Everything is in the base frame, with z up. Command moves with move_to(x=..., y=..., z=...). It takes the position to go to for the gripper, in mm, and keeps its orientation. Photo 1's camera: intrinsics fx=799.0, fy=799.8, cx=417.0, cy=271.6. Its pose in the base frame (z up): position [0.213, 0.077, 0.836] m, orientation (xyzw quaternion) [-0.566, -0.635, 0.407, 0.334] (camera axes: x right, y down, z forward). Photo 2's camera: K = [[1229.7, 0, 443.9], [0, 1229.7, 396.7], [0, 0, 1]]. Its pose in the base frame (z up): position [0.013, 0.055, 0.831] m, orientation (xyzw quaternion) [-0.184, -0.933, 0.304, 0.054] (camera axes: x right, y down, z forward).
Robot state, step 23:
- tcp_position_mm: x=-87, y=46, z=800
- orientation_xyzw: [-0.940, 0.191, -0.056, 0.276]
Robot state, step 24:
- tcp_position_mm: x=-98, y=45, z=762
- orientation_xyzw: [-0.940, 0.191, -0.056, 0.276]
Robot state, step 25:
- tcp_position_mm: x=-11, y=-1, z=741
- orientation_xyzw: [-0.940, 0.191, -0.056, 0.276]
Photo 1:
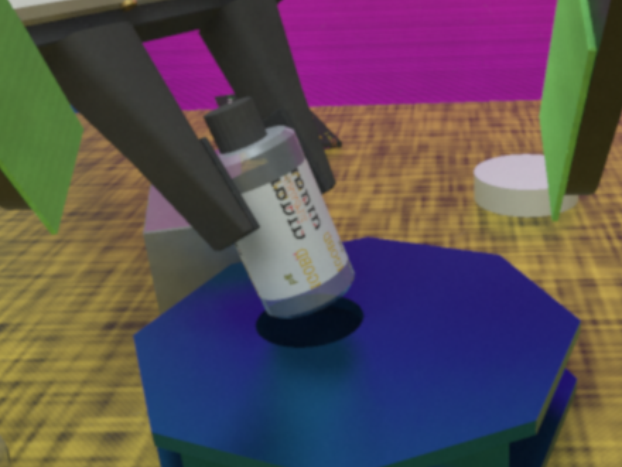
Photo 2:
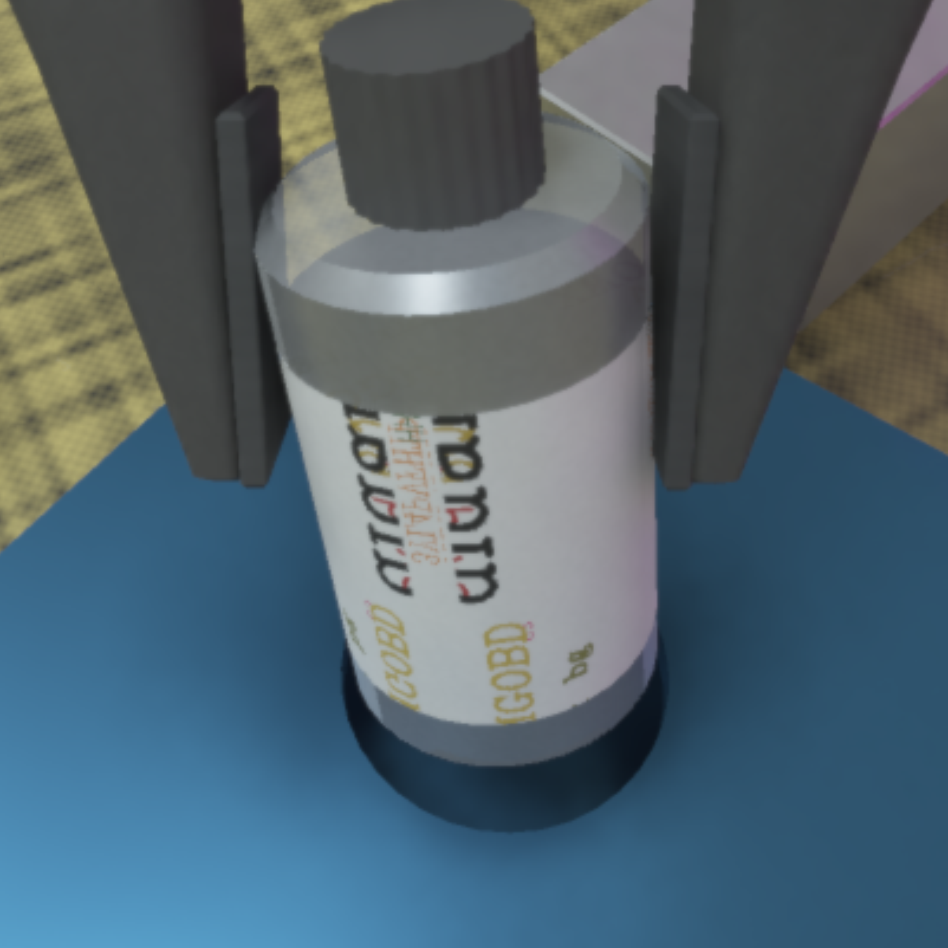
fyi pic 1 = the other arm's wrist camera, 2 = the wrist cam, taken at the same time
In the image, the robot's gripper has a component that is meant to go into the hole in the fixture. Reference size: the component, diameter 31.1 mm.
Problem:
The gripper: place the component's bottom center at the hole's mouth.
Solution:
move_to(x=-12, y=-3, z=732)
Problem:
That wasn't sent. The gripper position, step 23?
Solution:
x=-87, y=46, z=800
